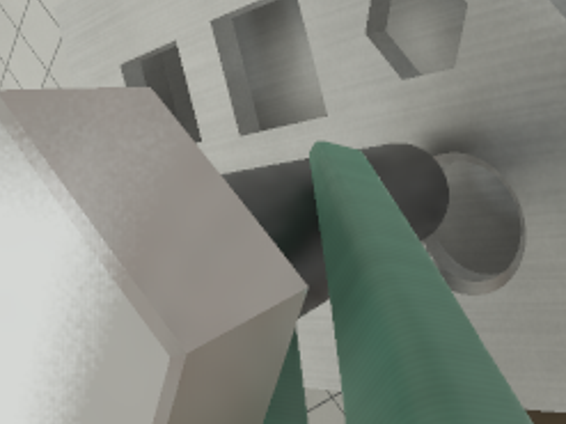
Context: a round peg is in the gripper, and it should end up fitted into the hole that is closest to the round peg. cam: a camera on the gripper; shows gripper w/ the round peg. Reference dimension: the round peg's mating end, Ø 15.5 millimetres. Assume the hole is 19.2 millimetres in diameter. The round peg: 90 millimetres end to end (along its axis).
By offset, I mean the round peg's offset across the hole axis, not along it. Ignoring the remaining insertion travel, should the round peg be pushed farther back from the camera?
No.
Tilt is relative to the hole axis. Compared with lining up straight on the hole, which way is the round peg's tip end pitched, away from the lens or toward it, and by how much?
Away from the lens, 21°
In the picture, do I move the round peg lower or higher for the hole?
Move it lower in the picture.
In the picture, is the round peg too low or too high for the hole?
It's too high in the picture.
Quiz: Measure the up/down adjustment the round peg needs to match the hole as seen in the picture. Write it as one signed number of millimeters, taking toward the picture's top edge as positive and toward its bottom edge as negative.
-8.1 mm
